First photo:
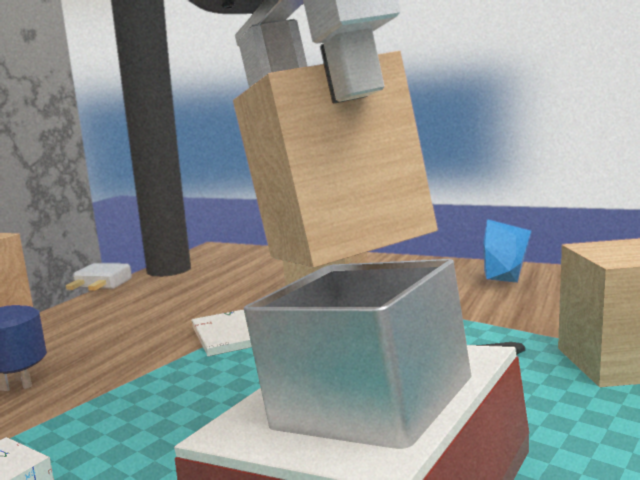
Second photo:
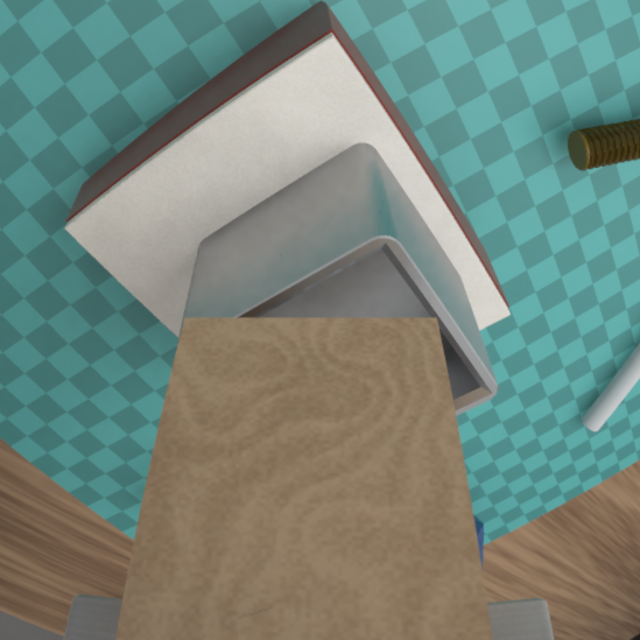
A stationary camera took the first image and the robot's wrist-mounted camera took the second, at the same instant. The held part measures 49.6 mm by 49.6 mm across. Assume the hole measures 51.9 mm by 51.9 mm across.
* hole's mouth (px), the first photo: (350, 282)
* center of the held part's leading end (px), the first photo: (349, 245)
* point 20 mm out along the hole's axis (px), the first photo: (341, 231)
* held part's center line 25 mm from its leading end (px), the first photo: (335, 182)
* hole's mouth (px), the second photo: (344, 378)
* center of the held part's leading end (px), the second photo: (312, 401)
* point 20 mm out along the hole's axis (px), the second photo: (349, 442)
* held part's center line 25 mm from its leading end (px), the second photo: (310, 496)
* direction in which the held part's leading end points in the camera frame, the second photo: [0.00, -0.64, 0.77]
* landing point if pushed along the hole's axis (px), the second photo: (310, 362)
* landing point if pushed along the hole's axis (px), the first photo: (355, 276)
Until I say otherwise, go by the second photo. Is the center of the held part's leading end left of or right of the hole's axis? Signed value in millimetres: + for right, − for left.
-7.7
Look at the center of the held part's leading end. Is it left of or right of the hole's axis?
left
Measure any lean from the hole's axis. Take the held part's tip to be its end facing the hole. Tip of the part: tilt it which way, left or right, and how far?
2° to the left
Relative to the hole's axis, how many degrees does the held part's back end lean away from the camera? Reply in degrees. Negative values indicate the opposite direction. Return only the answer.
1
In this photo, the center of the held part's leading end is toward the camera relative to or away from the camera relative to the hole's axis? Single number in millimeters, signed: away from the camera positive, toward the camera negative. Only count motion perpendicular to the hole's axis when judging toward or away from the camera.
-6.0
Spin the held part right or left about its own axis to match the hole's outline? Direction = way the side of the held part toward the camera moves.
left
